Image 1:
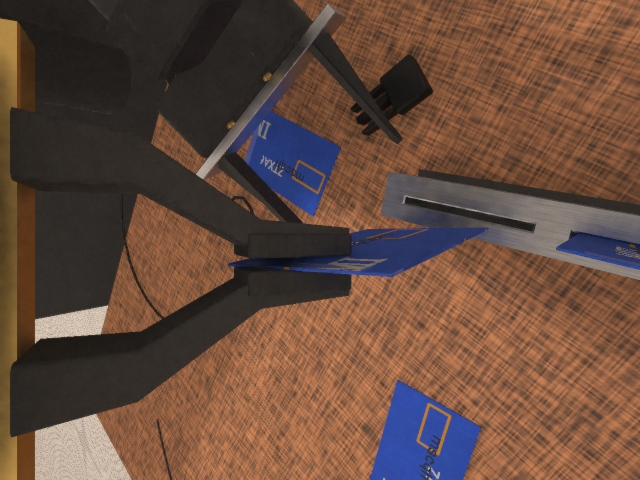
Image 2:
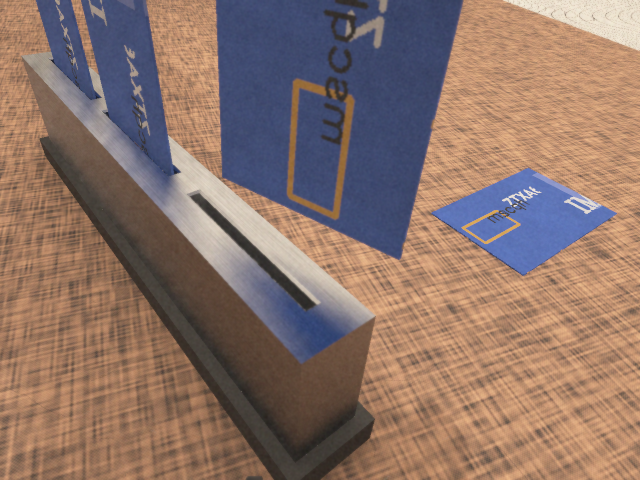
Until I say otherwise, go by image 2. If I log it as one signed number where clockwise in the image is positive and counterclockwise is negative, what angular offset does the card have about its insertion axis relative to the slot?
-14°
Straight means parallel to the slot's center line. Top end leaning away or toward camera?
away
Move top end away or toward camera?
toward
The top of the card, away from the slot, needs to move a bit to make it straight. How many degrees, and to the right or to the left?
2° to the left
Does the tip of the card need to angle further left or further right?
Further right
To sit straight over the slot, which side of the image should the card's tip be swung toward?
Right
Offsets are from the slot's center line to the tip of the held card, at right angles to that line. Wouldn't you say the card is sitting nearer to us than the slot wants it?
Yes
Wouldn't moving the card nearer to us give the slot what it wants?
No
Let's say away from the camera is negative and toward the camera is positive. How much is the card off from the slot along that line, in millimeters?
+3.9 mm
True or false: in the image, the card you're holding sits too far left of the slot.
False
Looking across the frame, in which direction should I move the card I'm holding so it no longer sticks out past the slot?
To the left.
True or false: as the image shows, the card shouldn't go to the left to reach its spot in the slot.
False
